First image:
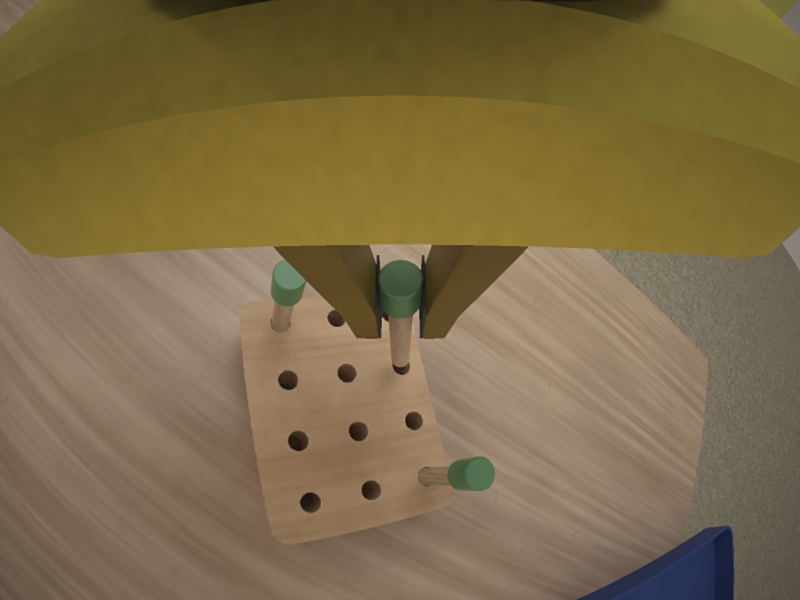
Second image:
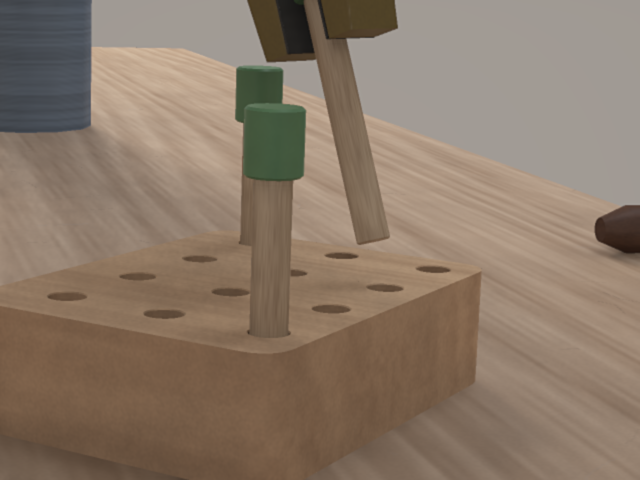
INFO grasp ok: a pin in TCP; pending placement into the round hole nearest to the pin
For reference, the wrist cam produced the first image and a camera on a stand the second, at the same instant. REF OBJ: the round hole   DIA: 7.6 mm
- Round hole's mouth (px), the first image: (401, 365)
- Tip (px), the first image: (400, 358)
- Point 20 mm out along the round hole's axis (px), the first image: (420, 351)
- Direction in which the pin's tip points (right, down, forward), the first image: [0.00, 0.43, 0.90]
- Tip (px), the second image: (373, 241)
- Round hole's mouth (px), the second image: (385, 287)
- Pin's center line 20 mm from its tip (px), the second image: (353, 147)
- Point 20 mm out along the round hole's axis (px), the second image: (389, 192)
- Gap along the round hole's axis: 9.1 mm
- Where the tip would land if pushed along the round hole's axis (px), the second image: (372, 284)
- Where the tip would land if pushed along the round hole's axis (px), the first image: (392, 364)
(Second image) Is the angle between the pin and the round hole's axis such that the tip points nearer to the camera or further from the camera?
Nearer
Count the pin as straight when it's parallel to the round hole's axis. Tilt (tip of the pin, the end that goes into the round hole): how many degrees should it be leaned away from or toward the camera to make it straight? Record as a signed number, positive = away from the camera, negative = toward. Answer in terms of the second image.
12.8°
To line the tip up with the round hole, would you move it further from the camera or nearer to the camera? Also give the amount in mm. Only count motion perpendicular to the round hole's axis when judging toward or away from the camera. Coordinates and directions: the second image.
Nearer, 2.5 mm
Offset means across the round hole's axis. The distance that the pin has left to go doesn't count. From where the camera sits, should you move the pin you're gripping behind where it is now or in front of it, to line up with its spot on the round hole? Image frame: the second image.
In front
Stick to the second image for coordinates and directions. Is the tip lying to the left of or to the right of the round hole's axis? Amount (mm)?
Left, 2.8 mm
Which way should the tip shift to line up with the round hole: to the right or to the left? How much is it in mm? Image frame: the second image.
Right, 2.8 mm
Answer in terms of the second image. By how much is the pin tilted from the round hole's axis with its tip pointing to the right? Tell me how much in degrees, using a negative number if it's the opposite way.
14.9
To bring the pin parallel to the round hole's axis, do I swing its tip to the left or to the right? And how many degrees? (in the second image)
Left, 14.9 deg
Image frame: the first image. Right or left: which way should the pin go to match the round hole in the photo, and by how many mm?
Right, 3.7 mm
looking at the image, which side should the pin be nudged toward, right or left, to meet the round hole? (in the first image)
right
